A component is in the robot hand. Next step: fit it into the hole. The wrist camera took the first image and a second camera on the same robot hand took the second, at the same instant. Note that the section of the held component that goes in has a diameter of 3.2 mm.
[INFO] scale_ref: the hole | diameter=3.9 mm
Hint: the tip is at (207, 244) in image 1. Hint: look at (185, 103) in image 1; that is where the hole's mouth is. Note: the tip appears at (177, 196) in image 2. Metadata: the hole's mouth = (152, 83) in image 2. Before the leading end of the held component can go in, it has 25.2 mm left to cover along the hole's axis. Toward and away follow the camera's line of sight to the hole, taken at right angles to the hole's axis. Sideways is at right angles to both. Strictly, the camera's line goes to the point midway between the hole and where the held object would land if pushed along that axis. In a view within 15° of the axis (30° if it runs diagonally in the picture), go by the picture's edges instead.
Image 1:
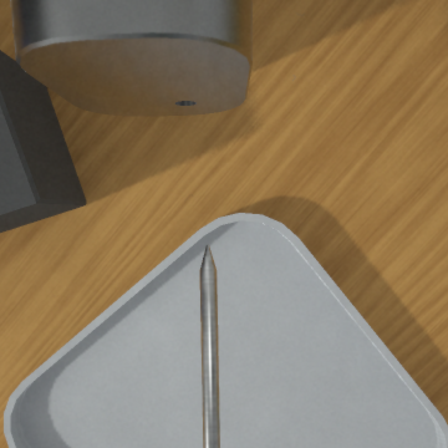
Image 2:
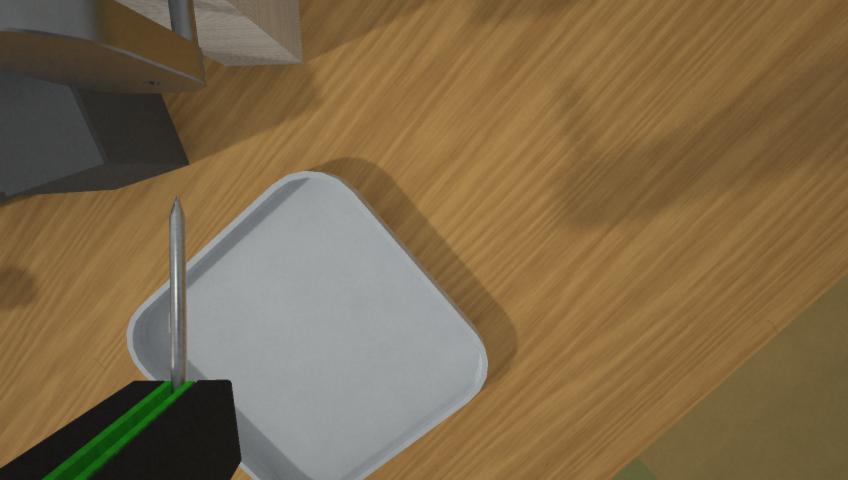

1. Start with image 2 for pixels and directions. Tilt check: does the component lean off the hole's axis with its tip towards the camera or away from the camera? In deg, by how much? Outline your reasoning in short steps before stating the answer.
If it were straight, the component would be seen about 93° from end-on
It's seen about 83° from end-on
Its tail end leans 93 - 83 = 10° towards the camera, so its tip points away from the camera
So: away, 10°
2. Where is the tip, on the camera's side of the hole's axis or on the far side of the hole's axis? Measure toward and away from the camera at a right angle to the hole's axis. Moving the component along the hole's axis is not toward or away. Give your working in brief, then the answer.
Image 2: tip at (177, 196), hole at (152, 83)
Image 1: tip at (207, 244), hole at (185, 103)
Let g be the gap along the axis, d the offset away from image 2's camera, and s the offset to the right in image 2
s ≈ 1.4 mm
In image 2 it looks 24.0 mm out along the axis: 0.98 g + 0.19 d = 24.0
In image 1 it looks 3.2 mm across the axis (right is positive): -0.51 d + 0.86 s = 3.2
Solving: g = 25.2 mm, d = -3.9 mm
So: camera's side
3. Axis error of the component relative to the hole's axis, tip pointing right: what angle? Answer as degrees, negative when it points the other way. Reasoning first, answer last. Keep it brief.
Tip at (177, 196)
30 mm back along its center line: (178, 328)
If it were straight, that would be at (195, 320)
The difference has a component of 17.2 px left
At about 5.09 px/mm, that's 17.2 / 5.09 = 3.4 mm
Its tail end leans asin(3.4 / 30) = 7° that way, so its tip points right
So: 7
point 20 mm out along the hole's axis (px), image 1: (189, 216)
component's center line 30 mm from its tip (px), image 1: (211, 408)
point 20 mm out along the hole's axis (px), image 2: (166, 174)
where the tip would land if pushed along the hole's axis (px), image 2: (160, 80)
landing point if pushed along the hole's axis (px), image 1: (203, 99)
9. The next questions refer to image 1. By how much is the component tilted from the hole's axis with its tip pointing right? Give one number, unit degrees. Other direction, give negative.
1
